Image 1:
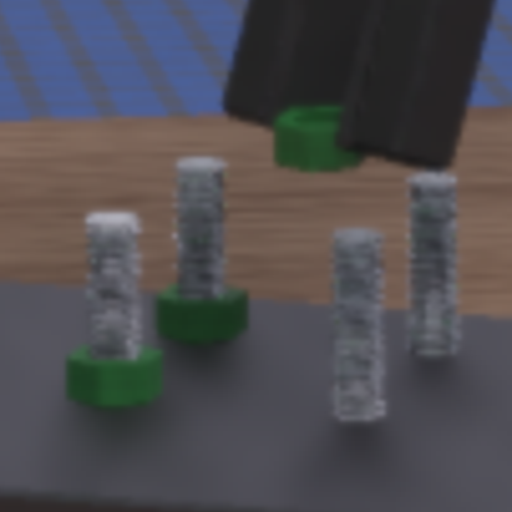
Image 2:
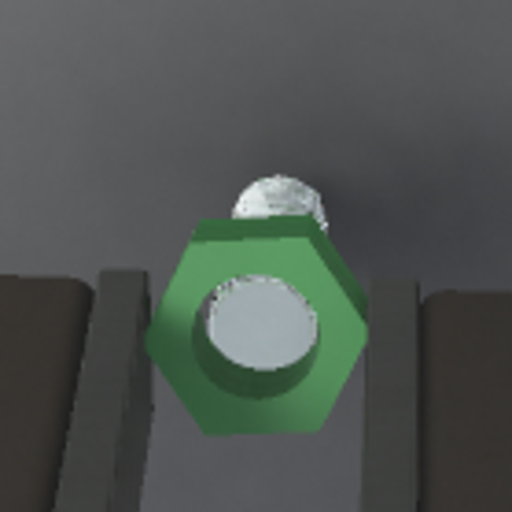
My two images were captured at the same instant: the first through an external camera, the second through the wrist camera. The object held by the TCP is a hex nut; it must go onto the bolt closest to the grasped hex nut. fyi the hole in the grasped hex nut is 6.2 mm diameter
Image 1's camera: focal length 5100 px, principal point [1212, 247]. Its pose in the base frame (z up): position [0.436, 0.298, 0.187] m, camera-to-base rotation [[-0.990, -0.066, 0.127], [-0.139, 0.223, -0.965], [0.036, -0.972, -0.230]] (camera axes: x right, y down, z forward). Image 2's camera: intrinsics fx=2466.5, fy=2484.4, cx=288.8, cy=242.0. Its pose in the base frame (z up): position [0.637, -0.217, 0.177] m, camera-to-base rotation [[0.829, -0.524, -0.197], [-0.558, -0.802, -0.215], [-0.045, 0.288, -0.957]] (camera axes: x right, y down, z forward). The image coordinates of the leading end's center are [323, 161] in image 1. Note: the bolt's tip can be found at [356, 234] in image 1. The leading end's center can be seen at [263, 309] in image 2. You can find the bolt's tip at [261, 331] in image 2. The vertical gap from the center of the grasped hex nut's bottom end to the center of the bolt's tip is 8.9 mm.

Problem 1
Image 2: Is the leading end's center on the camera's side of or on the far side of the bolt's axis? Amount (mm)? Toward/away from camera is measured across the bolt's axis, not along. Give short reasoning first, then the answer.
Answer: Image 2: leading end at [263, 309], bolt at [261, 331]
Image 1: leading end at [323, 161], bolt at [356, 234]
Let g be the gap along the axis, d the offset away from image 2's camera, and s the offset to the right in image 2
s ≈ -0.1 mm
In image 2 it looks -1.1 mm out along the axis: 0.33 g + 0.94 d = -1.1
In image 1 it looks 8.2 mm out along the axis: 0.97 g + 0.11 d + 0.2 s = 8.2
Solving: g = 9.0 mm, d = -4.3 mm
Answer: 4.3 mm to the camera's side
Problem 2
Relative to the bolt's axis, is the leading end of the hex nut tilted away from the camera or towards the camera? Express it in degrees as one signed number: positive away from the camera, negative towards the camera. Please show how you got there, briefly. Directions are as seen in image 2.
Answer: Leading end at [263, 309]
10 mm back along its center line: [247, 367]
If it were straight, that would be at [251, 377]
The difference has a component of 9.8 px towards the camera
At about 20.53 px/mm, that's 9.8 / 20.53 = 0.5 mm
Its tail end leans asin(0.5 / 10) = 3° that way, so its leading end points away from the camera
Answer: 3
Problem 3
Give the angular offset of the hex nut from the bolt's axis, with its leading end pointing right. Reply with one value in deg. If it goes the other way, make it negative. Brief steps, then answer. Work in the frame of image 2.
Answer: Leading end at [263, 309]
10 mm back along its center line: [247, 367]
If it were straight, that would be at [251, 377]
The difference has a component of 5.6 px left
At about 21.68 px/mm, that's 5.6 / 21.68 = 0.3 mm
Its tail end leans asin(0.3 / 10) = 2° that way, so its leading end points right
Answer: 2
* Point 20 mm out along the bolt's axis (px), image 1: [356, 62]
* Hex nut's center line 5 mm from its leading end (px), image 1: [322, 119]
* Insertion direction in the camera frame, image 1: [-0.04, 0.97, 0.23]
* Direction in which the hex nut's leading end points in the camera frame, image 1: [-0.01, 0.96, 0.28]
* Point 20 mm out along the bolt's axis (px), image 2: [237, 472]
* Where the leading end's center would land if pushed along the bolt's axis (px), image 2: [272, 256]
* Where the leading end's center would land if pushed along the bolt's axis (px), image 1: [324, 238]
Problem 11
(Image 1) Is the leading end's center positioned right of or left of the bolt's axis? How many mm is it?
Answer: 3.7 mm left
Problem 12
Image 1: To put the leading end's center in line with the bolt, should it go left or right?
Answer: Right
